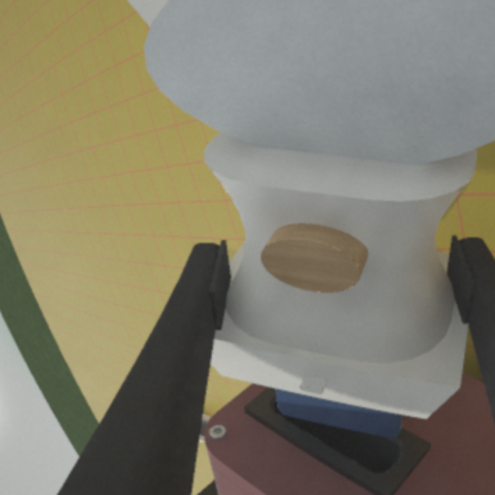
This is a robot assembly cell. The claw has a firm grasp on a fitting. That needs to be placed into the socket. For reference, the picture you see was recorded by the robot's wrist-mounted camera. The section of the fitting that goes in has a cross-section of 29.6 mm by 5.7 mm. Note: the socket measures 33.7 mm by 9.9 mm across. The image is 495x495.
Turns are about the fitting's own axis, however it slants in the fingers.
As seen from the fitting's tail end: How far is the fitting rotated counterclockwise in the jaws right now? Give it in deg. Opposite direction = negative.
-17
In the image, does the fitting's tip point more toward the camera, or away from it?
away
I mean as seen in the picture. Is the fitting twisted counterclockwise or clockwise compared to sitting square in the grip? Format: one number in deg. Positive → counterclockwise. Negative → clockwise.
-17
